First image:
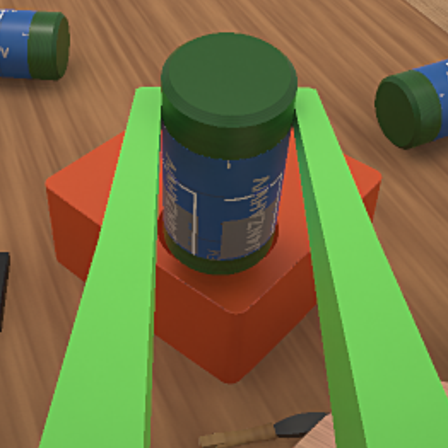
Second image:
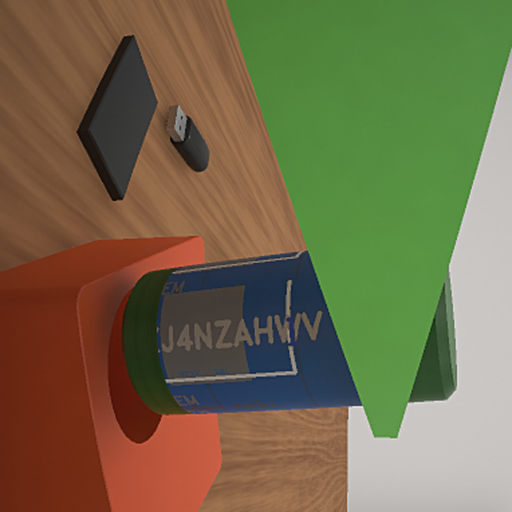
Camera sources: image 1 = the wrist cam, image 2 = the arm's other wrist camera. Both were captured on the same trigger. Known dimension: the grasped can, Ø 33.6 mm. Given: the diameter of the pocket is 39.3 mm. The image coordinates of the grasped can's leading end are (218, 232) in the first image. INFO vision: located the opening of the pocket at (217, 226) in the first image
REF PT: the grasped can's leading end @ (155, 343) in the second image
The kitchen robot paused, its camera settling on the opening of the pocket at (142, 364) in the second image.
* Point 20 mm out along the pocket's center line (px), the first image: (220, 180)
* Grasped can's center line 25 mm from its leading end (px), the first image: (222, 182)
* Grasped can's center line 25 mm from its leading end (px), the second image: (253, 334)
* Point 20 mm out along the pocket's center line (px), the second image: (217, 365)
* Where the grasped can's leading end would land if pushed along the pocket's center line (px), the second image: (128, 343)
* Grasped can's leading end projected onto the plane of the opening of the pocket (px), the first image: (217, 248)
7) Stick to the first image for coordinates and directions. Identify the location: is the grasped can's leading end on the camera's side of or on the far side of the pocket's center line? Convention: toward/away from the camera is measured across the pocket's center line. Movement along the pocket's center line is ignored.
Camera's side
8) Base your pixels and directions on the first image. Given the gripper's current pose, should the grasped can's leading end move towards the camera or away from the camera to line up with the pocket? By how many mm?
10 mm away
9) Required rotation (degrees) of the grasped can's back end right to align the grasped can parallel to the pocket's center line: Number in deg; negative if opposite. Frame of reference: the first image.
-1
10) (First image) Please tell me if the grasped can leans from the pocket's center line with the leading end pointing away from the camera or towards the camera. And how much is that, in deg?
9 degrees away
